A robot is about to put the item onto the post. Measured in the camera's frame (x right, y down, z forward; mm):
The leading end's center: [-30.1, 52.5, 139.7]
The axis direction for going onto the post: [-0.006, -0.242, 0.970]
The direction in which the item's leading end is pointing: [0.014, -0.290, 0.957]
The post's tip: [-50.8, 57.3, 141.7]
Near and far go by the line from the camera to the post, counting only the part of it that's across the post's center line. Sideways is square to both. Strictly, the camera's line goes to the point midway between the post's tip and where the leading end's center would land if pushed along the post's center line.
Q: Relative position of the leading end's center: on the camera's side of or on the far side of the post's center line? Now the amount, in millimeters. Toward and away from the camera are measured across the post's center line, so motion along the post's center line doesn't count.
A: Camera's side, 13.3 mm
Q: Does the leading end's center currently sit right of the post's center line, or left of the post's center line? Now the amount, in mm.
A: Right, 16.6 mm
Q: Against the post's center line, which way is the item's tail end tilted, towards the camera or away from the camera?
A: Away
